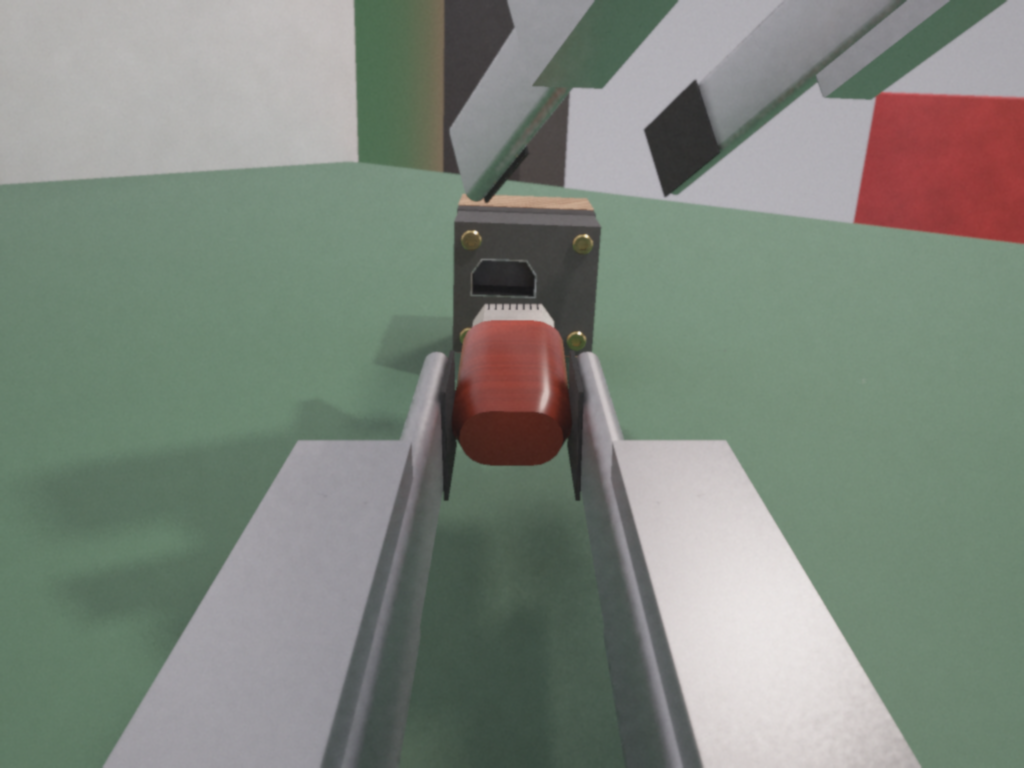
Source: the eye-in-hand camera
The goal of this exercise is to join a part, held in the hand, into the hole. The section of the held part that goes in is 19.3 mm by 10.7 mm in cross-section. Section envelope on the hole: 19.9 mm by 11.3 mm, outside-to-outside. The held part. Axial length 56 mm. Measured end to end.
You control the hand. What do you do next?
Tilt the part's rear end 6° up in the image, pivoting on its tip. Twist it 2° clockwise, as seen from its rear end. Shift the part 3 mm left and 3 mm down in the image. Then slide it straight in.

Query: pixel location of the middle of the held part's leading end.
(513, 324)

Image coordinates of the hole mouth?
(503, 278)

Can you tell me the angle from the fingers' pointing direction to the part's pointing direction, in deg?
6°

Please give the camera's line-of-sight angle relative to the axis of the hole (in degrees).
13°

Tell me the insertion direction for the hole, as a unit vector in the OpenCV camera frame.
[0.00, -0.35, 0.94]

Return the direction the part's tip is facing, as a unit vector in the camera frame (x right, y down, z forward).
[0.01, -0.44, 0.90]

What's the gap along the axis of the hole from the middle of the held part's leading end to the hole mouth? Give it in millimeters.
Unclear from nearly end-on: about 51 to 78 mm. A side view would help.

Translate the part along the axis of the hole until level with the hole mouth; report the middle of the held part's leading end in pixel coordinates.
(513, 269)
